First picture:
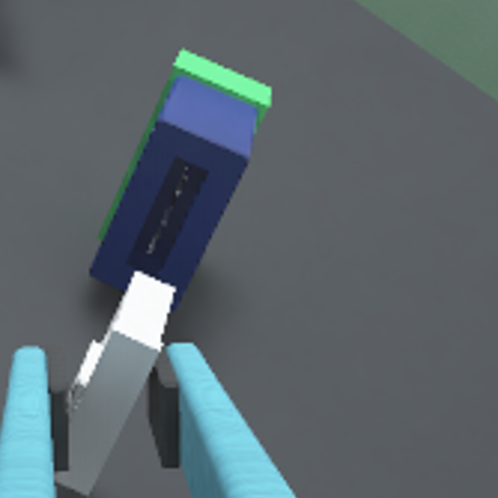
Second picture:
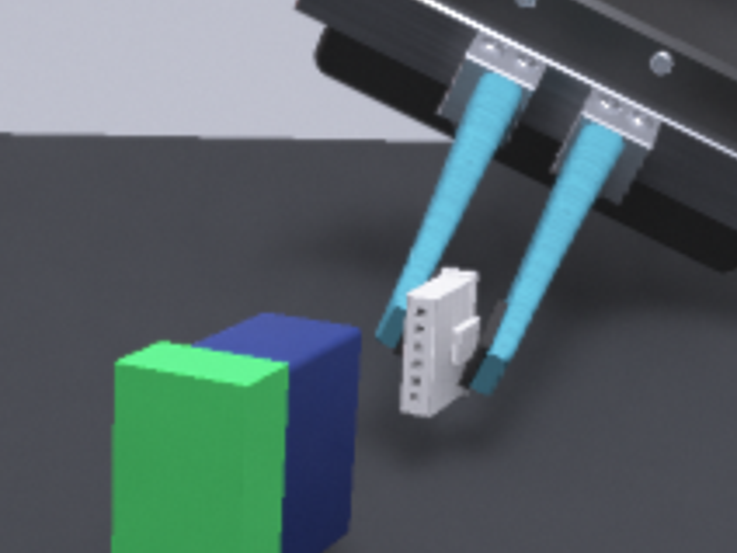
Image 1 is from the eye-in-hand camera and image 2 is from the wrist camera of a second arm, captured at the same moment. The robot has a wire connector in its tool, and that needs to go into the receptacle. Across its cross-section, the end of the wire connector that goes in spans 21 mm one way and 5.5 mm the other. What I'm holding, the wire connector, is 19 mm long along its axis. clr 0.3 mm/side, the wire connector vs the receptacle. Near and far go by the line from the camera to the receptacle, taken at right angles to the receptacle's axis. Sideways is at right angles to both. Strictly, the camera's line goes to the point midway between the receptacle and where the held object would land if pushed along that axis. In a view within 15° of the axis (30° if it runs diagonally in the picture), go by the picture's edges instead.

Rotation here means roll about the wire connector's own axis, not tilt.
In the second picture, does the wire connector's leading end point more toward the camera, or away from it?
Toward

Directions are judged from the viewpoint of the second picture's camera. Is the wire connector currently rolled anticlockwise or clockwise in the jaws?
Anticlockwise

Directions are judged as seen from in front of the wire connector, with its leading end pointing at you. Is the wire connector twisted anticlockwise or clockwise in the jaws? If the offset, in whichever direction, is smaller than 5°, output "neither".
Anticlockwise

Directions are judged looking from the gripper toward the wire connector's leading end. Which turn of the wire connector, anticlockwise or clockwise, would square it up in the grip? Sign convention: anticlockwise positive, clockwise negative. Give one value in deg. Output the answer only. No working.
+23

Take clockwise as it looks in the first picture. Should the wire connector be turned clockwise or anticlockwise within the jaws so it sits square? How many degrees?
23° anticlockwise
